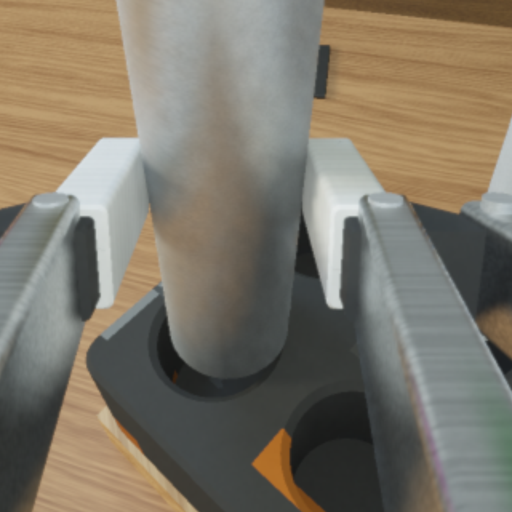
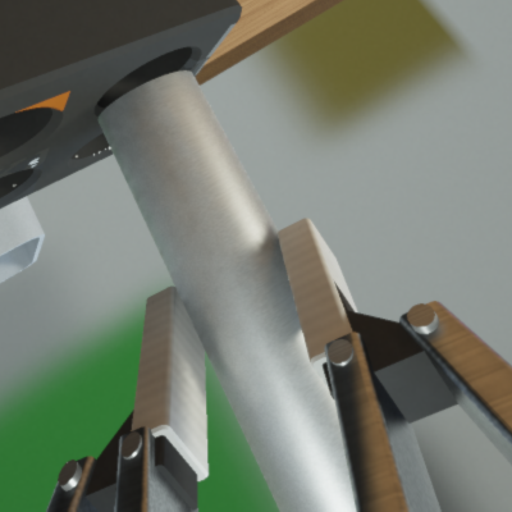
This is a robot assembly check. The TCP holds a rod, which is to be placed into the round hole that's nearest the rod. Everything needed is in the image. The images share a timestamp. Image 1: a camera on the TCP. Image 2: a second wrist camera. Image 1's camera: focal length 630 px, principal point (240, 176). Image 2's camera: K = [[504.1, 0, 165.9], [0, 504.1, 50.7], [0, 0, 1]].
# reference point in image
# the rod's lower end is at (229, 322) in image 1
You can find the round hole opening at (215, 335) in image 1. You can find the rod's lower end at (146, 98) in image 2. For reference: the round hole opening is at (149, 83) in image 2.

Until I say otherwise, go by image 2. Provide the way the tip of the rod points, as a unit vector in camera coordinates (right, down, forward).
[-0.45, -0.84, 0.30]
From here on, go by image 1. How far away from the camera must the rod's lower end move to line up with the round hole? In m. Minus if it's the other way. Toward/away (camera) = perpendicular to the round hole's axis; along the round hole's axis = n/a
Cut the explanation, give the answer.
-0.0015
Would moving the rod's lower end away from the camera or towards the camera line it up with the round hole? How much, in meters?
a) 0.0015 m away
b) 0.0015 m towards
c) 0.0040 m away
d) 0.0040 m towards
b
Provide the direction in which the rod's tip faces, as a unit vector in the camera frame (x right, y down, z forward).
[0.00, 0.68, 0.73]
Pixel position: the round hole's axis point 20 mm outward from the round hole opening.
(207, 294)
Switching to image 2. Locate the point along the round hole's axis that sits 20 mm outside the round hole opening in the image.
(185, 142)
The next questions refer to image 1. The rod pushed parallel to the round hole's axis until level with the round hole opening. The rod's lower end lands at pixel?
(229, 327)
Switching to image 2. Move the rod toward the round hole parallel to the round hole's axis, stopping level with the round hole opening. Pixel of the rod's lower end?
(142, 90)
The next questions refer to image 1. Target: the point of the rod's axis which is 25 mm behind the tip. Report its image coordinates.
(227, 267)
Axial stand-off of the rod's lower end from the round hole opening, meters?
0.0025 m
